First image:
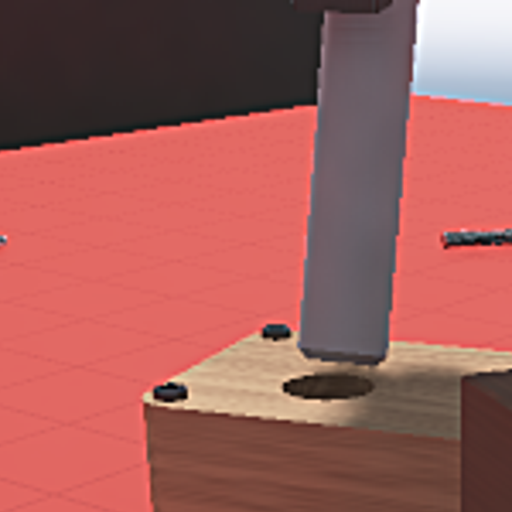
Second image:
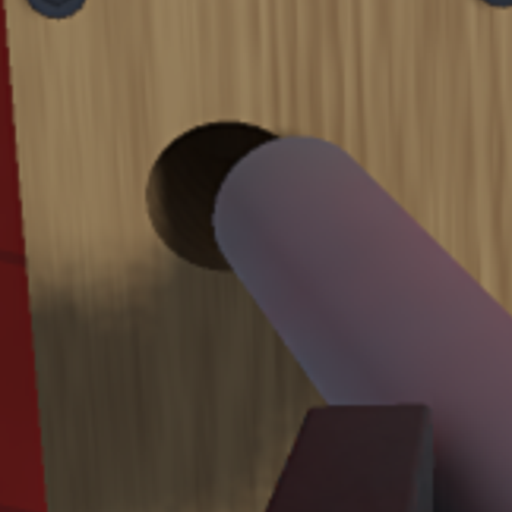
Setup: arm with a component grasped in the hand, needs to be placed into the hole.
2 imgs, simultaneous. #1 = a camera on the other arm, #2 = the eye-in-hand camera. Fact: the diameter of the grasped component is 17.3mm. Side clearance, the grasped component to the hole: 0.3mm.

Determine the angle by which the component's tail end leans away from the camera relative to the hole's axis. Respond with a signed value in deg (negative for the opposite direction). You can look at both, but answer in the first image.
15.3
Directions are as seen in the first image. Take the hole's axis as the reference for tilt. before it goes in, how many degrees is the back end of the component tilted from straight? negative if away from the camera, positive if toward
-15.3°
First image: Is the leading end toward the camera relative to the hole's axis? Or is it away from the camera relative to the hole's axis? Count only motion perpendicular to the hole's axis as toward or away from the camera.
away
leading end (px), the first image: (341, 363)
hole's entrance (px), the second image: (228, 197)
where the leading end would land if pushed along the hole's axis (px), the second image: (287, 195)
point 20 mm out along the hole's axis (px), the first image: (324, 281)
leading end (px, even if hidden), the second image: (287, 205)
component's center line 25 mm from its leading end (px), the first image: (352, 230)
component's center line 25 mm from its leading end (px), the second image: (360, 292)
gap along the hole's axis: 3.0 mm
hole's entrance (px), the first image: (328, 386)
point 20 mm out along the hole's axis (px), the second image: (221, 268)
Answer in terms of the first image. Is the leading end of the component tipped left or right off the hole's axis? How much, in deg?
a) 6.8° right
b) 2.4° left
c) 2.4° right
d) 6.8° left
d
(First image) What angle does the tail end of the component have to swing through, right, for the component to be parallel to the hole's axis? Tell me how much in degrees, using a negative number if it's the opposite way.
-6.8
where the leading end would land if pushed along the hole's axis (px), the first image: (342, 377)
